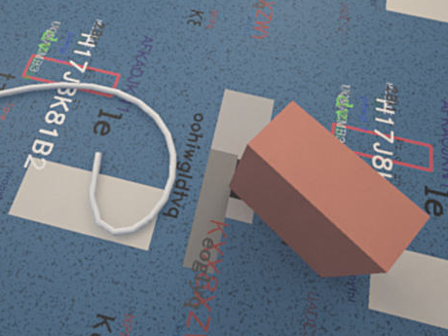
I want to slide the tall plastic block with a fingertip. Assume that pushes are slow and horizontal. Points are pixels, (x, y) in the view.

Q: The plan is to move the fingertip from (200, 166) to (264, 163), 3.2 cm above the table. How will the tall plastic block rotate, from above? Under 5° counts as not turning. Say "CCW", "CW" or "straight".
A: CW
